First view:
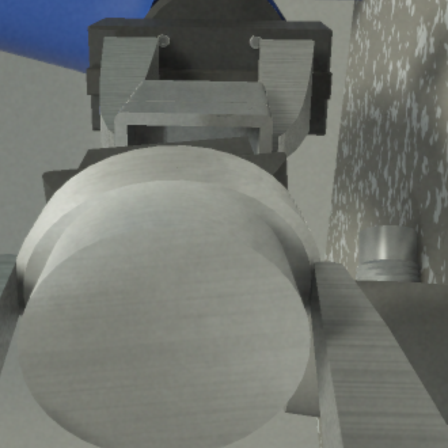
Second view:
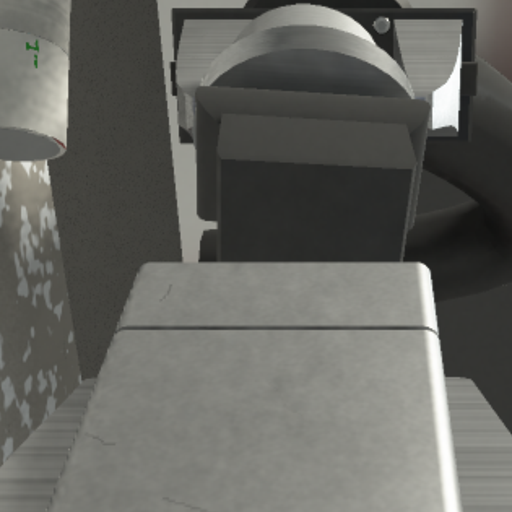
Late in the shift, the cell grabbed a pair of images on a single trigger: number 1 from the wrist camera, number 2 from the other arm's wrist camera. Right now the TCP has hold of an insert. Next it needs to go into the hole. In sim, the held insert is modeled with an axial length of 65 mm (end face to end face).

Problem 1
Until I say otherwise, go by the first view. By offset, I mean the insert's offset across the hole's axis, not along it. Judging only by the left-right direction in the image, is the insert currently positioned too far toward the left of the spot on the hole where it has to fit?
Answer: Yes
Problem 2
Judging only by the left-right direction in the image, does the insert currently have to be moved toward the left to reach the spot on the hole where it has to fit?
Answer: No
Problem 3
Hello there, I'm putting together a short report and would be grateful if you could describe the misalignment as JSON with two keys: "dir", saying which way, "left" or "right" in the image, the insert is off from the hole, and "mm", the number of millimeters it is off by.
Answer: {"dir": "left", "mm": 3.1}
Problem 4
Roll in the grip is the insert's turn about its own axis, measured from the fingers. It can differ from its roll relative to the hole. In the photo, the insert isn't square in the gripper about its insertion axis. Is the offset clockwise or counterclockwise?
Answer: Counterclockwise
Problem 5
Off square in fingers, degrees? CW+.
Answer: -5°
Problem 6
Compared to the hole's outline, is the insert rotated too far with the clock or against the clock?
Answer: against
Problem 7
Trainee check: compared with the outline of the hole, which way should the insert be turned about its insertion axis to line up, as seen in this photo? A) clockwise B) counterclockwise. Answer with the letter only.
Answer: A
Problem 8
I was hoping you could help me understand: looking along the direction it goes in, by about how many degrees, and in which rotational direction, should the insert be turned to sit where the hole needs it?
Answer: 5° clockwise
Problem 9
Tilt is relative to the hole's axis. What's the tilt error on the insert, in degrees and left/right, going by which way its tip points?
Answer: 3° left
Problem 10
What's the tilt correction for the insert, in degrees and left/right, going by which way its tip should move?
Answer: 3° right
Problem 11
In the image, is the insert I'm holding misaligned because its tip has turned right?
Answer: No
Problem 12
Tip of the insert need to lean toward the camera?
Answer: Yes
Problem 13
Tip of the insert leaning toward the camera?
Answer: No
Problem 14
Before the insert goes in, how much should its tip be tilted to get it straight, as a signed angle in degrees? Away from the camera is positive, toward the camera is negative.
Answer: -2°
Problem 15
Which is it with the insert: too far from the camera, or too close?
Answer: Too close to the camera, 2.9 mm.
